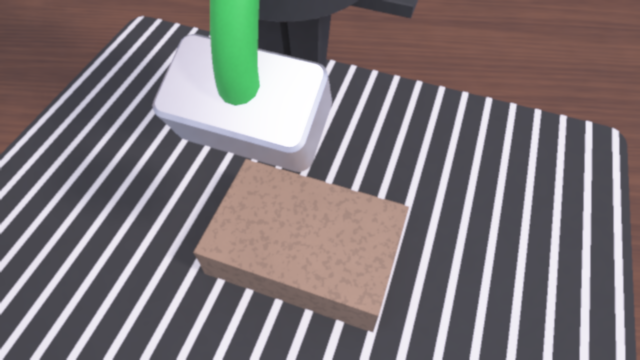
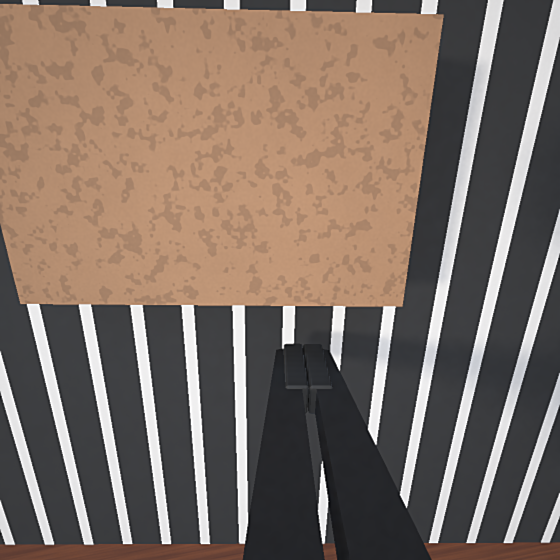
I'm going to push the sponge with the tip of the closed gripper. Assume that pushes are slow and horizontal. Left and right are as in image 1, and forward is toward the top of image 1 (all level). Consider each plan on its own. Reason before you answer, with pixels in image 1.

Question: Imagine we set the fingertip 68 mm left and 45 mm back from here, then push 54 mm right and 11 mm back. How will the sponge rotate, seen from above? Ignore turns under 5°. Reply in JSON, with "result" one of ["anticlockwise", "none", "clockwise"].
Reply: Center of mass: (305, 240)
Path: (179, 218) to (272, 236)
The line of the push goes through the center of mass.
That leaves almost no lever to turn it.
Answer: {"result": "none"}

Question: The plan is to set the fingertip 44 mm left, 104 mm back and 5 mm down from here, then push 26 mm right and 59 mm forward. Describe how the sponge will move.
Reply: Center of mass: (305, 240)
Path: (208, 325) to (267, 222)
Looking along the push, its line passes 27 mm left of the center of mass.
Pushing on the left turns it clockwise.
Answer: It slides, and turns clockwise by about 30° (seen from above).

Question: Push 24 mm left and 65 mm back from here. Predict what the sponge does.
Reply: Center of mass: (305, 240)
Path: (300, 155) to (254, 250)
Looking along the push, its line passes 25 mm right of the center of mass.
Pushing on the right turns it counterclockwise.
Answer: It slides, and turns counterclockwise by about 35° (seen from above).
